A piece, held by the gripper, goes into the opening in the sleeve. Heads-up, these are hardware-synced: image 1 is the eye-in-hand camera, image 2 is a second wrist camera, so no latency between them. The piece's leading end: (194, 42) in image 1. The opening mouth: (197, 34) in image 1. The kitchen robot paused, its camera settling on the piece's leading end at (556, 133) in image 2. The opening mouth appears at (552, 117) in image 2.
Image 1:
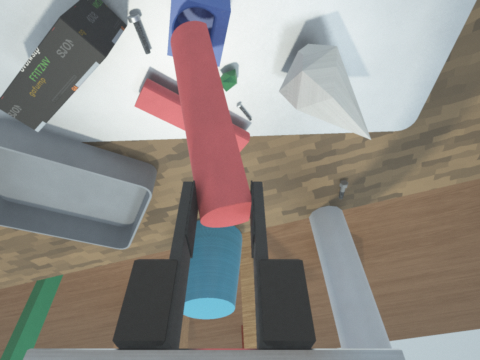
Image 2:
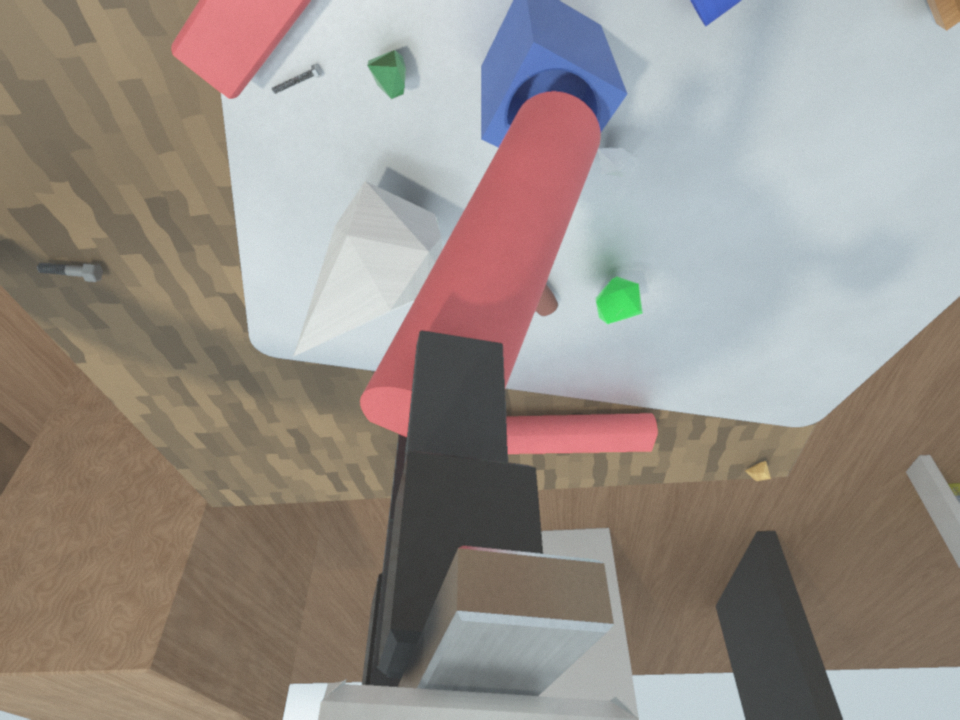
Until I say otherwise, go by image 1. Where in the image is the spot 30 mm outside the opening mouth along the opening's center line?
(194, 53)
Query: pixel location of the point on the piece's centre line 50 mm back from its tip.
(208, 106)
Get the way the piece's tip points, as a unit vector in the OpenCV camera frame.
[-0.22, -0.87, 0.44]
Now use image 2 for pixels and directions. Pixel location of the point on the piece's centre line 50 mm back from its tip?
(508, 236)
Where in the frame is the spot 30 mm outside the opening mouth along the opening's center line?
(560, 164)
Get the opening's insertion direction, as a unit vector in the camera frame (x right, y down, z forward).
[0.00, -0.74, 0.67]
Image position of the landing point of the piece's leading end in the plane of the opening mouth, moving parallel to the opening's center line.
(553, 114)
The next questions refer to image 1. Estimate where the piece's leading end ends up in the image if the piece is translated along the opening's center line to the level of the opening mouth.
(195, 34)
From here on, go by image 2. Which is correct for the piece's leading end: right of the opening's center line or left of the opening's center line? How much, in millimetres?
Right, 1 mm
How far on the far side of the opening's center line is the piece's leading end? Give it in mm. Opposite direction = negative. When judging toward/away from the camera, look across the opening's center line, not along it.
-1
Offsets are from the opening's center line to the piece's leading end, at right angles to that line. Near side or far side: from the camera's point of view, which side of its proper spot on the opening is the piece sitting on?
Near side
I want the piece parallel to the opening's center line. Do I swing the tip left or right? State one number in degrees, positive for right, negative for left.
-20
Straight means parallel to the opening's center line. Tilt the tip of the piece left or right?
Left
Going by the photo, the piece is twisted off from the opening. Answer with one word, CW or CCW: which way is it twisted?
CCW
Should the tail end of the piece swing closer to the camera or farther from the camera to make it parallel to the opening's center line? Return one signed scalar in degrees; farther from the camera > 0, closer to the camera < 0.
-1
